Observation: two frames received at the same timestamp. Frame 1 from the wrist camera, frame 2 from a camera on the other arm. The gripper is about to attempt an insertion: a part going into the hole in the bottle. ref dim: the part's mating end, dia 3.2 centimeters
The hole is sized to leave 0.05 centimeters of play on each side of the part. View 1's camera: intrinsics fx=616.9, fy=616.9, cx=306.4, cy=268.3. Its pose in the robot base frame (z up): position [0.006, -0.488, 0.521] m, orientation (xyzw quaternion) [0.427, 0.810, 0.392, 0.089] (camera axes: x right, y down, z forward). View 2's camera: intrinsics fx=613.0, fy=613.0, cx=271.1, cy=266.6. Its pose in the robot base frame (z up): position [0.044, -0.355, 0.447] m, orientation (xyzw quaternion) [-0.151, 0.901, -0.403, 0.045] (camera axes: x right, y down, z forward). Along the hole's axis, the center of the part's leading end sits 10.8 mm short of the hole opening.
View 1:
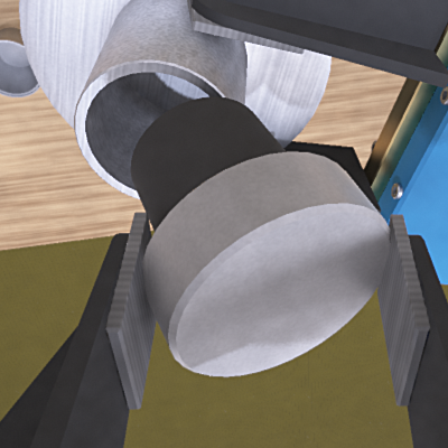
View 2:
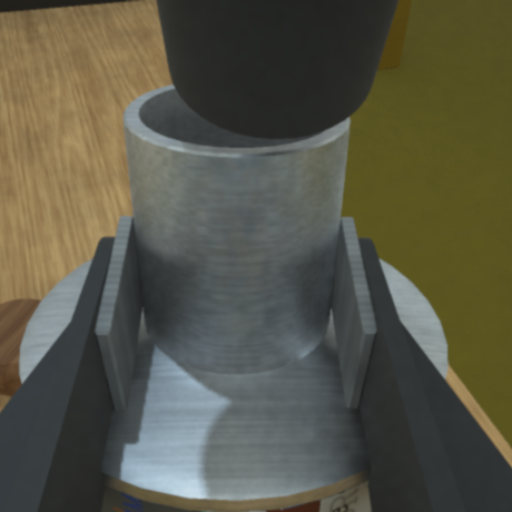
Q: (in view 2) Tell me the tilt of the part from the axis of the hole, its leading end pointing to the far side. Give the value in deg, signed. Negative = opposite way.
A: 27

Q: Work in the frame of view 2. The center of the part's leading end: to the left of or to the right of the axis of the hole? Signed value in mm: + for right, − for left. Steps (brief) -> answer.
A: Leading end at [272, 60], hole at [237, 110]
Gap along the axis ≈ 10.8 mm
Pushed straight in, it lands at [270, 130]
Its miss has a component of 32.6 px right
Scale that way ≈ 6.15 px/mm
Offset = 32.6 / 6.15 = 5.3 mm
Final answer: 5.3

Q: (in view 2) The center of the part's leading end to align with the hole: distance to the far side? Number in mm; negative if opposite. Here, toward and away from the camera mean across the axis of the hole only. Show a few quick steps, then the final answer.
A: View 2: leading end at [272, 60], hole at [237, 110]
View 1: leading end at [199, 157], hole at [159, 139]
Let g be the gap along the axis, d the offset away from view 2's camera, and s the offset to the right in view 2
s ≈ 5.3 mm
In view 2 it looks 7.3 mm out along the axis: 0.95 g + 0.32 d - 0.01 s = 7.3
In view 1 it looks 9.1 mm across the axis (right is positive): -1.0 d - 0.01 s = 9.1
Solving: g = 10.8 mm, d = -9.2 mm
Final answer: 9.2
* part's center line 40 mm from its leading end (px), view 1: [283, 292]
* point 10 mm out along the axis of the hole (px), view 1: [153, 164]
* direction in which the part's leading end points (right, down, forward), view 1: [-0.47, -0.71, 0.53]
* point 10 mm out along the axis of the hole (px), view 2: [237, 49]
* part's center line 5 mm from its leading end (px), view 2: [273, 32]
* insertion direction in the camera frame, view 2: [-0.03, 0.84, 0.55]
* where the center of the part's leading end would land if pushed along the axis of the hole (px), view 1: [203, 131]

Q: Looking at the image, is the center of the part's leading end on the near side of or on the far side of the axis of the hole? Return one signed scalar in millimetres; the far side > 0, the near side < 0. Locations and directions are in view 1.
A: -4.9

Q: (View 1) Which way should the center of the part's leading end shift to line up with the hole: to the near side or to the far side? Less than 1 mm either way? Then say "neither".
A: far side

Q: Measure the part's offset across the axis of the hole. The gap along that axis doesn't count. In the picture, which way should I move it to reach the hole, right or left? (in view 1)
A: left

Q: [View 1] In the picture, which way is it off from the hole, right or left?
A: right
